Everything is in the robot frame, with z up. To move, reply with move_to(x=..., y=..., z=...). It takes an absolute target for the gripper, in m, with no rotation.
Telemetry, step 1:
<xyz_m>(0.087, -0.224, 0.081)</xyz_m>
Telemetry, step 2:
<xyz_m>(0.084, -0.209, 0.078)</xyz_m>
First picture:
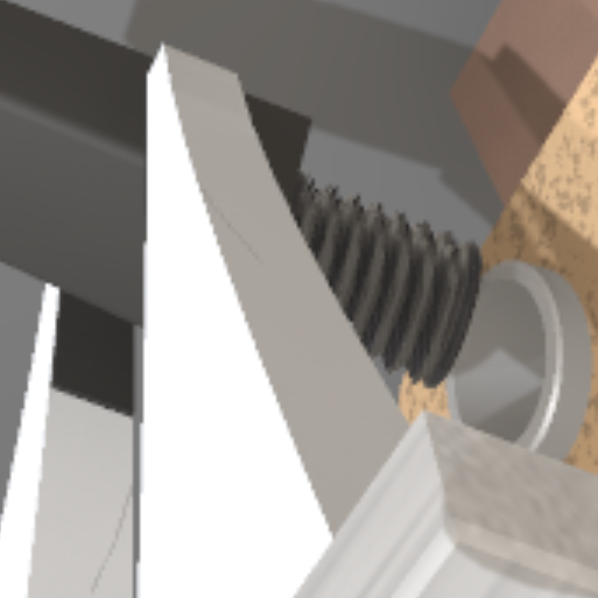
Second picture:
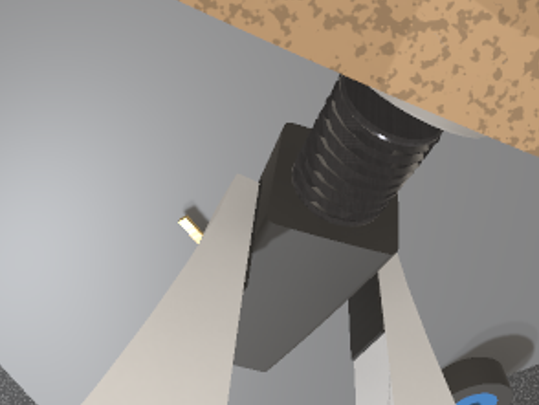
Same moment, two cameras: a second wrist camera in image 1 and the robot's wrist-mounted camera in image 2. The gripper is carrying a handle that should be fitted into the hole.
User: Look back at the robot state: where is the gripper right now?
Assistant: (0.084, -0.209, 0.078)

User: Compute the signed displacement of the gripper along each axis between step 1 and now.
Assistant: (-0.003, 0.015, -0.003)
